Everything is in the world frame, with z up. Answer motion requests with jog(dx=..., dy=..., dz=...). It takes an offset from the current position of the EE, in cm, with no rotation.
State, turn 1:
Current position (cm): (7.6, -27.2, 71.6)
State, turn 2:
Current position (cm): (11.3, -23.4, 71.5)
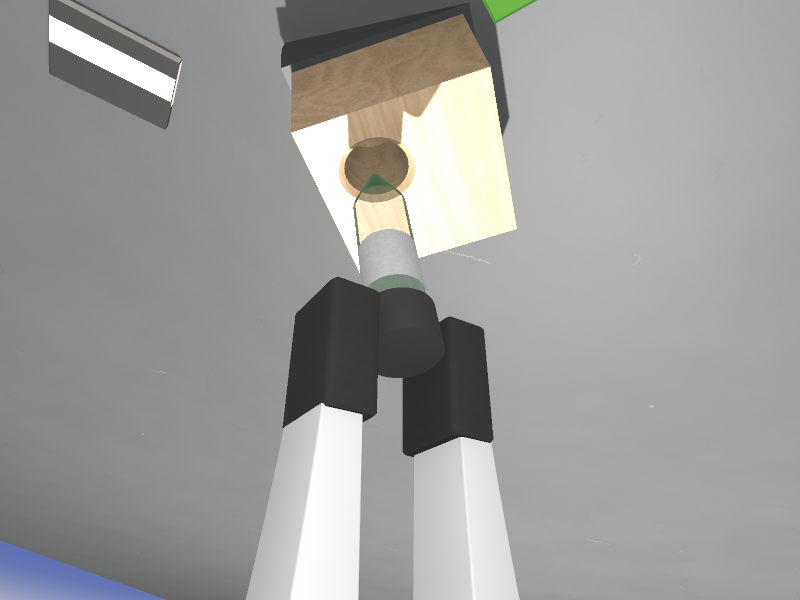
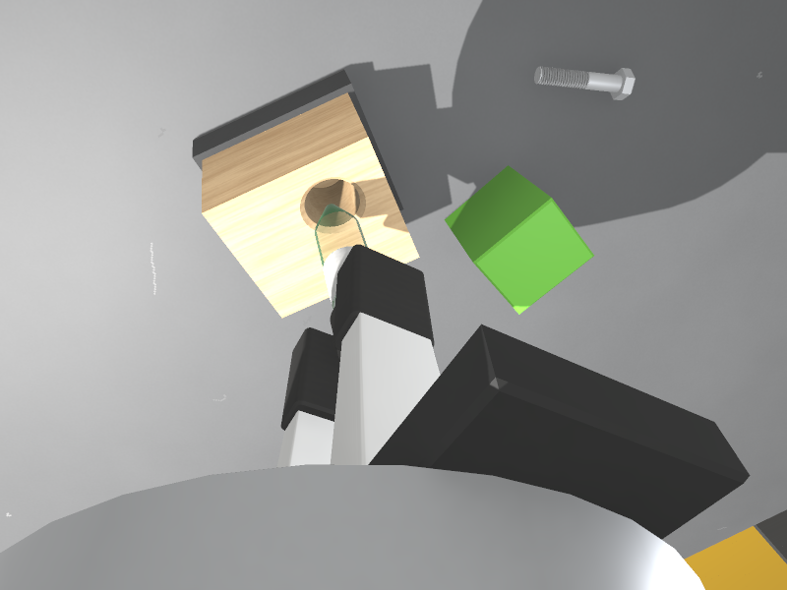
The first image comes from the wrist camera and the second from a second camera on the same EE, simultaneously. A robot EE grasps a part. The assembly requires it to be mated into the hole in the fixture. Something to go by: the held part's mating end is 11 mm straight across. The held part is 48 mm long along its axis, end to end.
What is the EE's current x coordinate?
11.3 cm
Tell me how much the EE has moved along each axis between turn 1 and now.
(3.7, 3.8, -0.1)
